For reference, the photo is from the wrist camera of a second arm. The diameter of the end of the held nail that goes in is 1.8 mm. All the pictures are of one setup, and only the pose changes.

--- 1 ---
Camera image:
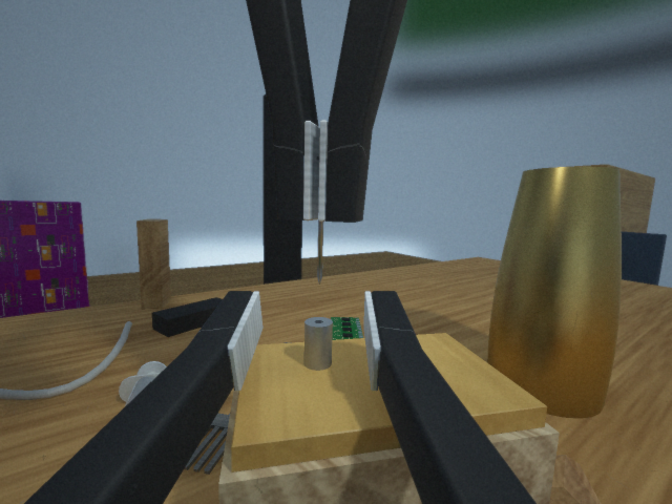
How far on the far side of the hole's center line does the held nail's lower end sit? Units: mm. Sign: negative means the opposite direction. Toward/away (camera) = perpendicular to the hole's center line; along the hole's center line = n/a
0

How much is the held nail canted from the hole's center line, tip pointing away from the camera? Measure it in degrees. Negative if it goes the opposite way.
0.0

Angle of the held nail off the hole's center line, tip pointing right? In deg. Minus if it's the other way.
0.0

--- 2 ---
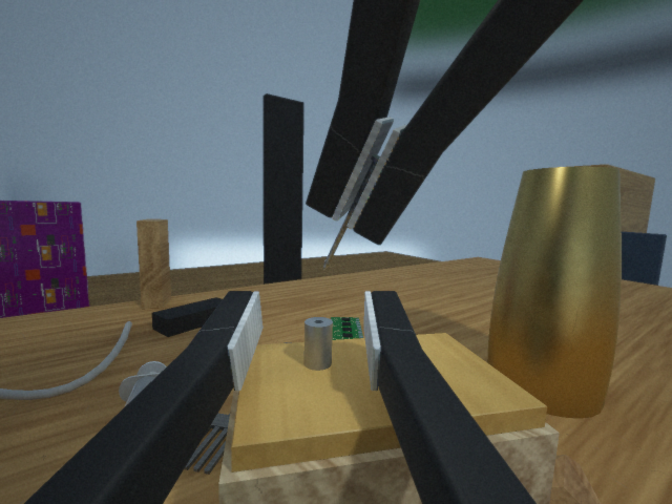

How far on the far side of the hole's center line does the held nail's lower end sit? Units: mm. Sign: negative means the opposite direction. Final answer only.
1

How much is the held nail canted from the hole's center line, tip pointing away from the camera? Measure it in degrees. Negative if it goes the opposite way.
25.2

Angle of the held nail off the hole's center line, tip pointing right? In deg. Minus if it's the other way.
-19.8

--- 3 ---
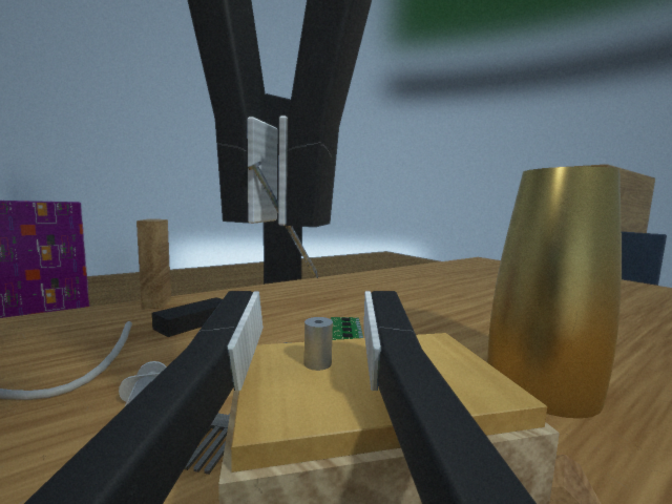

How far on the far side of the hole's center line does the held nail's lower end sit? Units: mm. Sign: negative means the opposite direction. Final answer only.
-1

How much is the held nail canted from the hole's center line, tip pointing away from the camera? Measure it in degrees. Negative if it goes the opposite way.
17.9

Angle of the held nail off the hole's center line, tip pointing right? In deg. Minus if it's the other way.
26.7

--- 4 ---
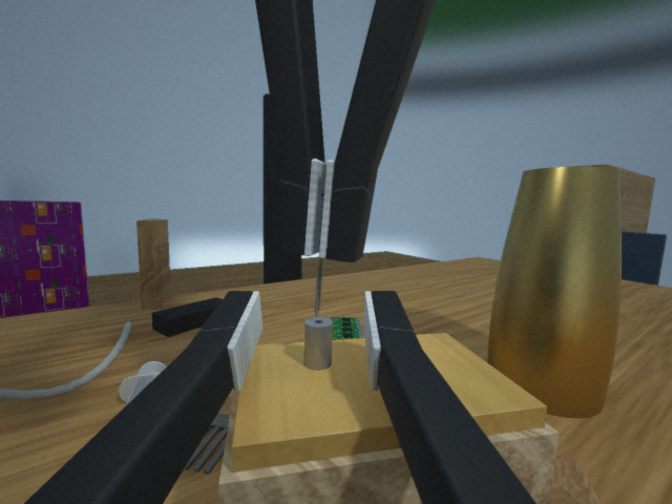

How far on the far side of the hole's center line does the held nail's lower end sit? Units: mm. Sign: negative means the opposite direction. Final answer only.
0

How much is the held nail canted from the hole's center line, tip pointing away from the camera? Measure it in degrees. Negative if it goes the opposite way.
0.7

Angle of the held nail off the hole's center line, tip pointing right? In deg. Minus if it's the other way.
-3.6

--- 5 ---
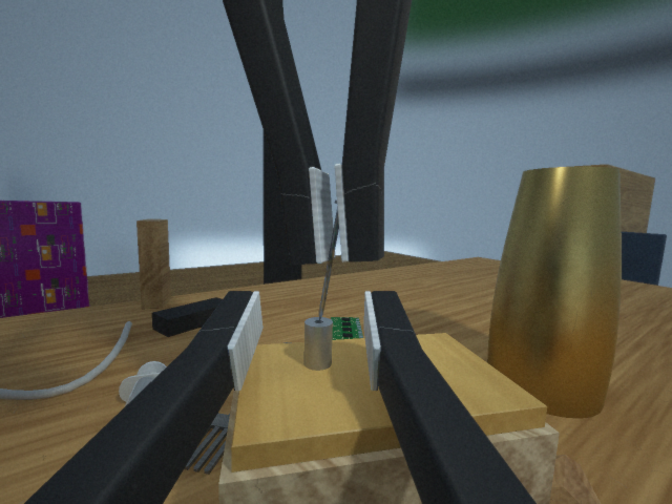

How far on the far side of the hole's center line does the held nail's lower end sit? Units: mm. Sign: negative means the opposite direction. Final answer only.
1

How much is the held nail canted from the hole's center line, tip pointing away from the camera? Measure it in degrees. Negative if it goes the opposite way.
6.5

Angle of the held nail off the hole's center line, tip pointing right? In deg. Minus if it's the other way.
-8.1
